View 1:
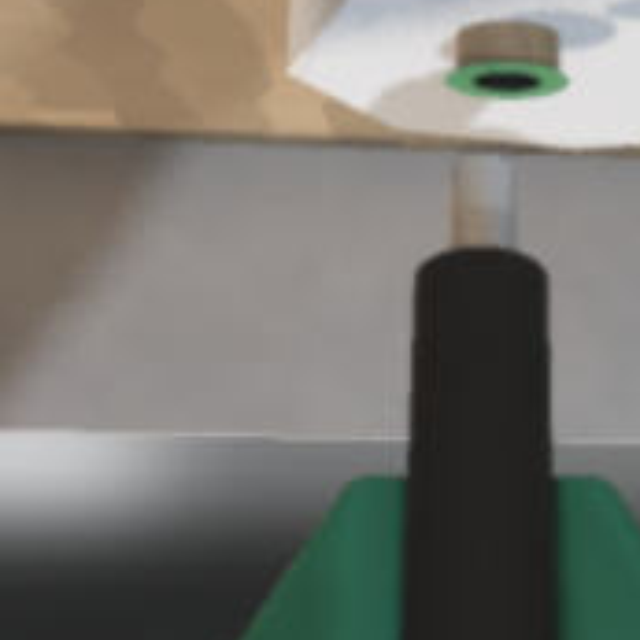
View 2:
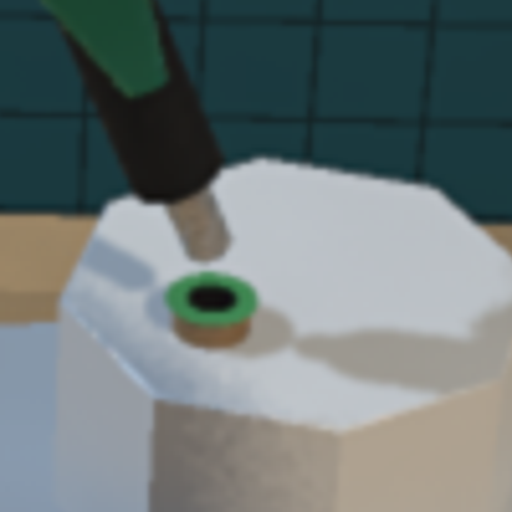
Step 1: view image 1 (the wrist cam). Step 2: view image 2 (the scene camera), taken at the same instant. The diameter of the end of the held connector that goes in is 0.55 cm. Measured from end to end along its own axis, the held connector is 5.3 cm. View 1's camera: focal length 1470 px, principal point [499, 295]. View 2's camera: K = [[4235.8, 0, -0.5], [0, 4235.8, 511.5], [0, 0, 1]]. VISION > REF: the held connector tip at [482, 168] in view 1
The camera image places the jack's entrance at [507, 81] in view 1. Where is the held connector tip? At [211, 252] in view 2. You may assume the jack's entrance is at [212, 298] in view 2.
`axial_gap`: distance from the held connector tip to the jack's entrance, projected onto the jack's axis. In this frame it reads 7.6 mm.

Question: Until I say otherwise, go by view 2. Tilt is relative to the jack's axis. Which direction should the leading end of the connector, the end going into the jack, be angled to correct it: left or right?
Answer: left

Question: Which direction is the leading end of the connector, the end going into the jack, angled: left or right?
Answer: right

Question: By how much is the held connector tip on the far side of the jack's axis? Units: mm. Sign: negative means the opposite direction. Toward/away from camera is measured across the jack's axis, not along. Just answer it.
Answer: -2.1

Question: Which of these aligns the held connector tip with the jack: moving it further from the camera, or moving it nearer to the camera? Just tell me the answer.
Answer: further

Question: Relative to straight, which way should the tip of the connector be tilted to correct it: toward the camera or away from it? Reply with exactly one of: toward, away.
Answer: toward

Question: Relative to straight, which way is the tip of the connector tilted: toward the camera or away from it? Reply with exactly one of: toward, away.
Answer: away

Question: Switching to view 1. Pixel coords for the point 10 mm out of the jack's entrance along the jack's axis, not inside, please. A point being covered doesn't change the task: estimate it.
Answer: [505, 198]

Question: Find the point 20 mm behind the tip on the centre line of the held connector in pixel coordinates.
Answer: [480, 383]

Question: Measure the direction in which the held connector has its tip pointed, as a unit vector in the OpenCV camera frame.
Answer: [0.00, -0.86, 0.51]

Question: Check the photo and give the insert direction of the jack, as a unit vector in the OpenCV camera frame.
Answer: [0.01, -0.99, 0.14]

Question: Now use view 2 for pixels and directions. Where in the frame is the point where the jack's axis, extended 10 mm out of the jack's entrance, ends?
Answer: [216, 224]

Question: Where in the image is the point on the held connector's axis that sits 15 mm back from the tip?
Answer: [165, 145]

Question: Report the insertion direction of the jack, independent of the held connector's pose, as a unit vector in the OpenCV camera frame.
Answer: [-0.02, 0.80, 0.61]

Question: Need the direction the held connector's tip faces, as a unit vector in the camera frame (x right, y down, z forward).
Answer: [0.36, 0.73, 0.58]

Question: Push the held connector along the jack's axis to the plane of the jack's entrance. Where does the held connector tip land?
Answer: [208, 309]

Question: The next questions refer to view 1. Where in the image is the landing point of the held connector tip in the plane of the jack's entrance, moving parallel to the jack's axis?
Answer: [483, 78]

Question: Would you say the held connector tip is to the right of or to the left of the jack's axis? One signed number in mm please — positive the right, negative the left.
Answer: -2.0

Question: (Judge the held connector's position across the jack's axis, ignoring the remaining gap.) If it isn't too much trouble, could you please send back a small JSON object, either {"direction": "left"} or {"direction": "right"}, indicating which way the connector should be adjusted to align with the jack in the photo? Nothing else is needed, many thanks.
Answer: {"direction": "right"}
